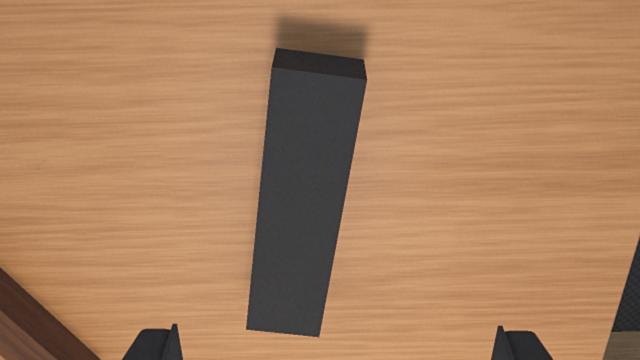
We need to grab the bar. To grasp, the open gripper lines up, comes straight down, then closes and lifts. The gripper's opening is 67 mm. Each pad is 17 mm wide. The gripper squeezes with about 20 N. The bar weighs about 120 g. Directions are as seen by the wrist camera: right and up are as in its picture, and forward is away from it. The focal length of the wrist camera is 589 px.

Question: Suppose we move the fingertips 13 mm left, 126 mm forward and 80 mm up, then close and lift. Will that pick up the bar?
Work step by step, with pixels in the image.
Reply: Open fingertips: (220, 80) and (376, 81)
Their height above the table: 9 mm
Way in: clear.
The fingers overlap it by 15 mm from their tips.
Width at the pads: 39 mm
Once gripped, the pads press on it head-on.
Weight: about 120 g
Center of mass: (299, 206), 64 mm horizontally from the middle of where it's gripped
The pads can hold that.
Answer: Yes.

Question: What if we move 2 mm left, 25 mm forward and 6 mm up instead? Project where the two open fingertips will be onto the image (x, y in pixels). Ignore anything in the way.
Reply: (196, 299) and (455, 300)

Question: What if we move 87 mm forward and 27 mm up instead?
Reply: (238, 208) and (421, 208)

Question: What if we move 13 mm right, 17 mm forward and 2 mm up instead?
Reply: (251, 324) and (524, 326)

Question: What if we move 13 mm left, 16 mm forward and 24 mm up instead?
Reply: (145, 232) and (420, 233)
